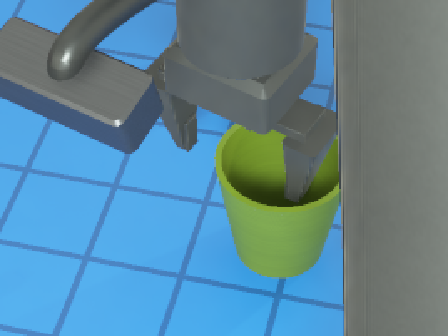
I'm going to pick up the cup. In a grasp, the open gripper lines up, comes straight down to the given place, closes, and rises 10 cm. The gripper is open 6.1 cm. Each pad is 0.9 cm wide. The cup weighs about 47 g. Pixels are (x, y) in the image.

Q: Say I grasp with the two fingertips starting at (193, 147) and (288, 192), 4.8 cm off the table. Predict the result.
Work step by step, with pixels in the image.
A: Way in: clear.
The fingers overlap it by 2.2 cm from their tips.
Width at the pads: 0.7 cm
Once gripped, the pads press on it about 10° from head-on.
Weight: about 47 g
Center of mass: (280, 206), 3.2 cm horizontally from the middle of where it's gripped
The pads can hold that.
Answer: It's held firmly, and lifts cleanly.
